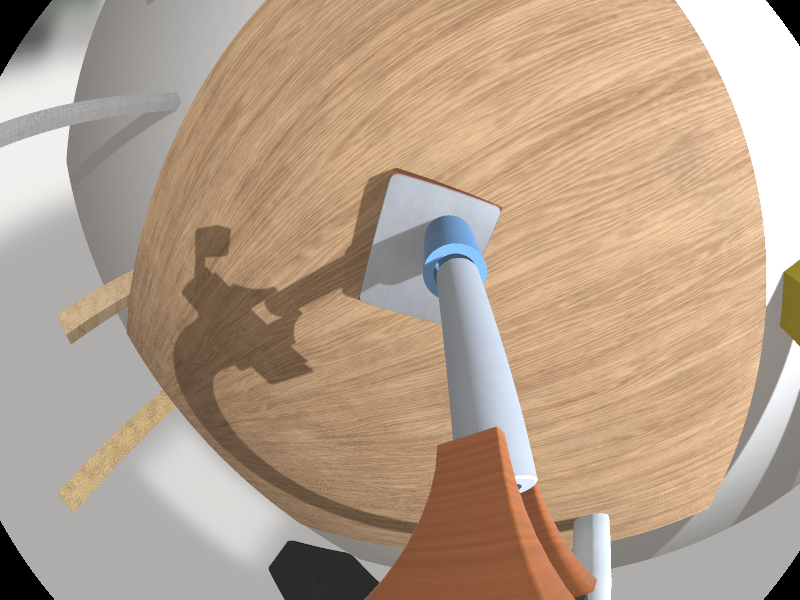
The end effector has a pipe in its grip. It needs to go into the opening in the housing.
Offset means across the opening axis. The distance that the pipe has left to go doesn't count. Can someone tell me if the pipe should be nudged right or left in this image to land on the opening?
It should be nudged left.
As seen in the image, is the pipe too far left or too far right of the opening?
Too far right
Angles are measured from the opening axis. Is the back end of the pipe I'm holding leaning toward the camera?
No.
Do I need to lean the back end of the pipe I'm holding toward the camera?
Yes.
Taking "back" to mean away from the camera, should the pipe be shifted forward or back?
back
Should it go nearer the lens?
No
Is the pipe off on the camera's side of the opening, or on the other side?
the camera's side
